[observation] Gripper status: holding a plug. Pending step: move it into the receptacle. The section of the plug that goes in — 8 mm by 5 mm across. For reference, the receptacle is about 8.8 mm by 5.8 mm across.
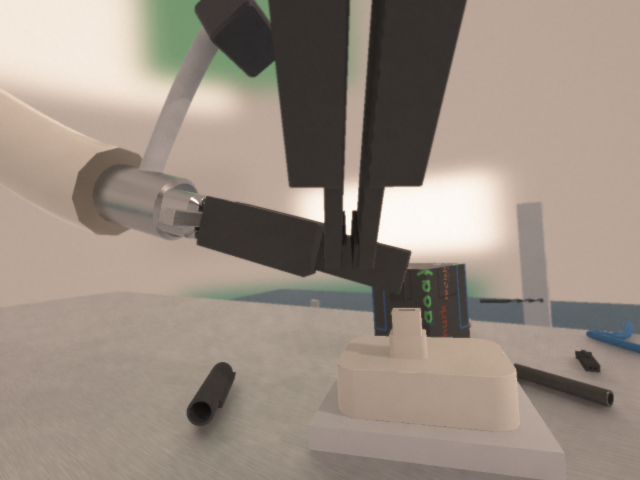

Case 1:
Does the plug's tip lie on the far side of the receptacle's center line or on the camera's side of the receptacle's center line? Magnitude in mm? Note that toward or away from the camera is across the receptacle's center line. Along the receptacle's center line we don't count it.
Can't tell exactly from this view: probably between 6.0 mm to the camera's side and 5.0 mm to the far side. I'd look again from closer, or from another side.

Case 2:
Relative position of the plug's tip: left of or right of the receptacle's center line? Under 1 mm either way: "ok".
left

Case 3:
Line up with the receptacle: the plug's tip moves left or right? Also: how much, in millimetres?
right, 3.7 mm

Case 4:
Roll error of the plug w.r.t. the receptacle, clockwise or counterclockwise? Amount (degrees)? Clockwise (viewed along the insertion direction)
Can't tell exactly from this view: probably between 21 degrees clockwise and 10 degrees counterclockwise. I'd look again from closer, or from another side.

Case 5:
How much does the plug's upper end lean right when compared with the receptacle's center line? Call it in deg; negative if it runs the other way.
-3

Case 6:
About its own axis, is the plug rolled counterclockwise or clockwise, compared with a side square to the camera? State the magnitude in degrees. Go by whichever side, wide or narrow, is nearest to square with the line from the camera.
Can't tell exactly from this view: somewhere between 13 degrees clockwise and 18 degrees counterclockwise. I'd look again from closer, or from another side.

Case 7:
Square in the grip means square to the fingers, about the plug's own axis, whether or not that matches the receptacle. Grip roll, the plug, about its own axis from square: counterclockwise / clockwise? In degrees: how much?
Can't tell exactly from this view: somewhere between 13 degrees clockwise and 18 degrees counterclockwise. A closer look or another angle would help.
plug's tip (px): (398, 300)
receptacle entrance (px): (406, 310)
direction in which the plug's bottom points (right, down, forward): [0.11, 0.99, 0.00]
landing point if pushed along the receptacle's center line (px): (399, 310)
